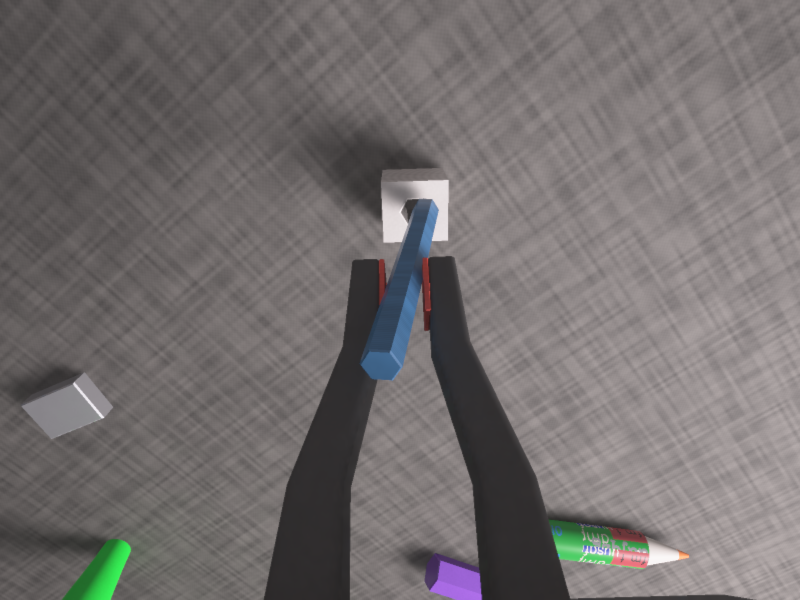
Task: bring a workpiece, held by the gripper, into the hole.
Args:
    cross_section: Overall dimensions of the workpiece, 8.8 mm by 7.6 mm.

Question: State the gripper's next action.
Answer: Tilt the workpiece's rear end 9 degrees right and 8 degrees up in the image, pivoting on its tip. Shift the workpiece 3.5 mm left and 2.1 mm down in the image. Then push it straight in.
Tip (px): [426, 209]
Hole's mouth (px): [415, 212]
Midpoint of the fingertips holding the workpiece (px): [403, 270]
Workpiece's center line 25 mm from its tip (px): [416, 240]
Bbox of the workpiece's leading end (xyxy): [413, 198, 438, 219]
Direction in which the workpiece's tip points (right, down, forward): [0.15, -0.53, 0.84]

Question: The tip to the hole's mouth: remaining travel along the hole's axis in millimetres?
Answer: Can't tell exactly from nearly end-on: about 0 to 7 mm. A look from the side would help.
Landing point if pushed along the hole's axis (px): [425, 206]
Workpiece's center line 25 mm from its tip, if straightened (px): [430, 230]
